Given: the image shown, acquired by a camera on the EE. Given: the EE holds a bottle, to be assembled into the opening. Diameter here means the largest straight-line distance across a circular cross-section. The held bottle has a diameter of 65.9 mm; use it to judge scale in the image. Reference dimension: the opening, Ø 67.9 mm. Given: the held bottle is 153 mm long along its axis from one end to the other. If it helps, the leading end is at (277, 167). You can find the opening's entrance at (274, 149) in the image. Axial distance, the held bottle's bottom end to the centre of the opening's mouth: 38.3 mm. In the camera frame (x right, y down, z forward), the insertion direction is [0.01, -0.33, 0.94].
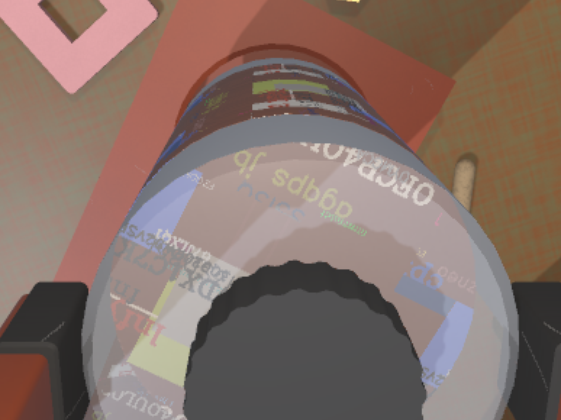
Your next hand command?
Move the bottle 1.6 mm toward the bottom of the picture. Then guide it straight in.
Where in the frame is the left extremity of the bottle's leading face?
(177, 167)
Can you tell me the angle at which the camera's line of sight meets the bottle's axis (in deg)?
12 degrees
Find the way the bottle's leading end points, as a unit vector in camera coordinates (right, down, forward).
[0.01, -0.33, 0.94]
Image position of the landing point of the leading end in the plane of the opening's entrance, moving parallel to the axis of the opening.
(274, 144)
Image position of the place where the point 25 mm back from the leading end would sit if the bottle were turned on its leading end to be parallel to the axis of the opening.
(279, 186)
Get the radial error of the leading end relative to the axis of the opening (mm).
1.6 mm
